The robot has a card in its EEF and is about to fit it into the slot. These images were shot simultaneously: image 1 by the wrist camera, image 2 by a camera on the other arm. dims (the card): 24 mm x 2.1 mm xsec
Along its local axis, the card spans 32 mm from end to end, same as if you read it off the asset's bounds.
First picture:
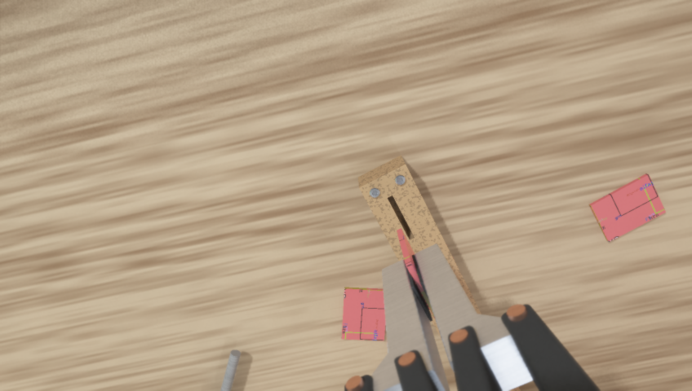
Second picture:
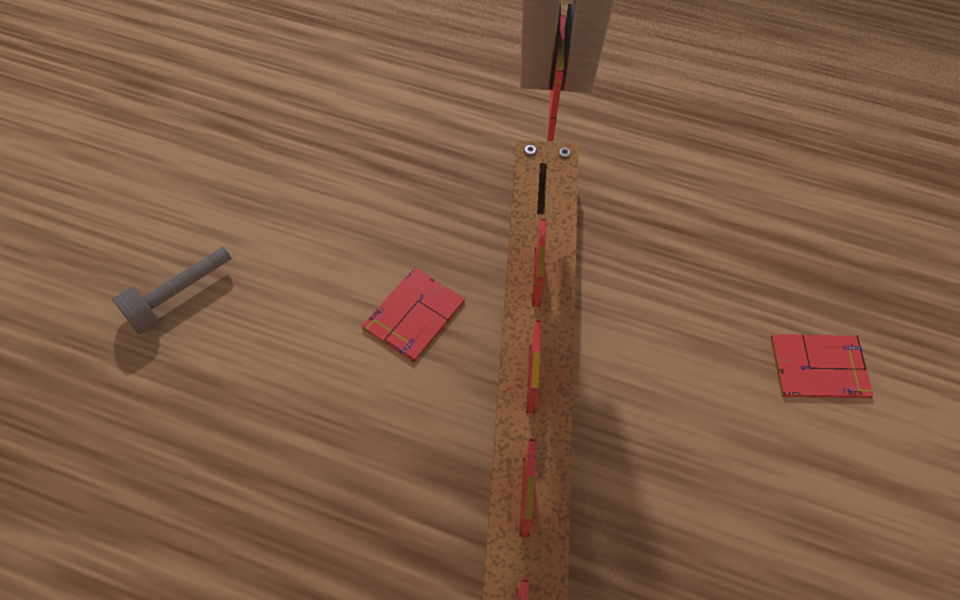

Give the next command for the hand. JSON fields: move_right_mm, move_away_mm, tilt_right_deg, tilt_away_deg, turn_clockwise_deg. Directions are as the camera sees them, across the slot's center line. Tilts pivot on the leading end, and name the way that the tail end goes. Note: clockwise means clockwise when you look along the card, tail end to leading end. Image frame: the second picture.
{"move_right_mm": 0.3, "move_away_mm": 0.2, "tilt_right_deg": 0, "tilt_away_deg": 0, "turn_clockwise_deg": 0}
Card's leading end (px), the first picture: [411, 253]
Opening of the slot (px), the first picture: [401, 218]
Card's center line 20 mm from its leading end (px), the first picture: [418, 275]
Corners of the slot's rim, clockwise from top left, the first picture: [387, 198], [392, 195], [414, 237], [409, 240]
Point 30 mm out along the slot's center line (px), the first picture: [408, 242]
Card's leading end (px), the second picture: [551, 114]
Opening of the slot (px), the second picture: [542, 188]
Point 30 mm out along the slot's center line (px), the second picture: [549, 135]
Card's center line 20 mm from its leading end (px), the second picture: [557, 70]
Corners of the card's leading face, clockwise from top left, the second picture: [549, 88], [555, 89], [553, 142], [547, 141]
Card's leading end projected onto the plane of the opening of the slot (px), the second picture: [541, 188]
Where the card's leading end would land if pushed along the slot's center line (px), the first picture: [400, 218]
